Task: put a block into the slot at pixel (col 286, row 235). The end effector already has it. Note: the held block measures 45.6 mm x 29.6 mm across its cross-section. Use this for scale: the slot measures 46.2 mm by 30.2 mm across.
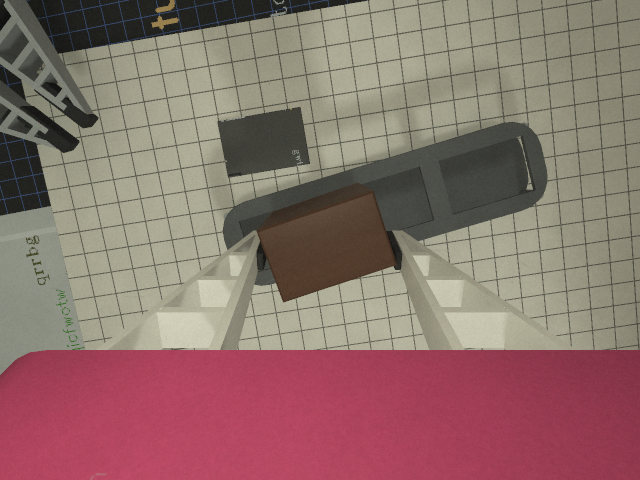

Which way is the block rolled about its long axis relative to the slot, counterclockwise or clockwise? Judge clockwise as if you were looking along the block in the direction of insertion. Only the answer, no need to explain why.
counterclockwise
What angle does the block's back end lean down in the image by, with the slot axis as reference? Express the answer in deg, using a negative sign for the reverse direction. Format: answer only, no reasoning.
3
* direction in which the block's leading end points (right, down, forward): [0.00, -0.18, 0.98]
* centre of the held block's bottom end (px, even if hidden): (324, 224)
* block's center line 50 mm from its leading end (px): (326, 242)
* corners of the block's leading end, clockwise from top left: (274, 212), (356, 184), (373, 235), (293, 262)
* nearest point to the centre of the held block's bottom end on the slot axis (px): (284, 238)
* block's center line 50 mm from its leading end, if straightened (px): (325, 236)
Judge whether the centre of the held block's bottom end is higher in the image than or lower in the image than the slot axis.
higher
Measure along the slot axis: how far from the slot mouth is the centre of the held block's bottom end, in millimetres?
Can't tell exactly from nearly end-on: probably 0 to 21 mm. A side view would settle it.
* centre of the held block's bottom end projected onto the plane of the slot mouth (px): (324, 221)
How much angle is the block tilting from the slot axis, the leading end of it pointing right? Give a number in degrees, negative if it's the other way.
-1
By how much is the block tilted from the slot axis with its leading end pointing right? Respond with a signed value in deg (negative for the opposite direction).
-1
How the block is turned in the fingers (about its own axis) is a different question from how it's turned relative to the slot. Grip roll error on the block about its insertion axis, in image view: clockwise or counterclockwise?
counterclockwise
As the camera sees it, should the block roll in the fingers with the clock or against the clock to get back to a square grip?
with the clock
